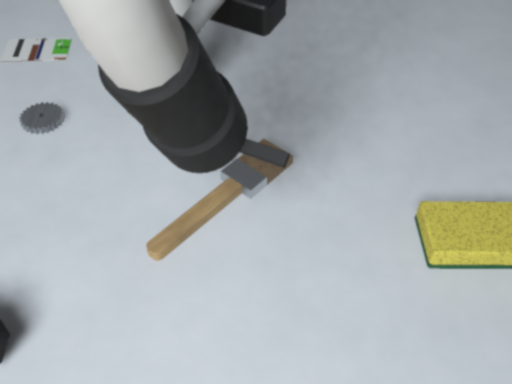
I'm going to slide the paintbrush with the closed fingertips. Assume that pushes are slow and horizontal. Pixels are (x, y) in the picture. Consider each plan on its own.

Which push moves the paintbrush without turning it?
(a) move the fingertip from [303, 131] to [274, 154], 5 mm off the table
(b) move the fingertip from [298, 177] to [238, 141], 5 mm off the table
(a)
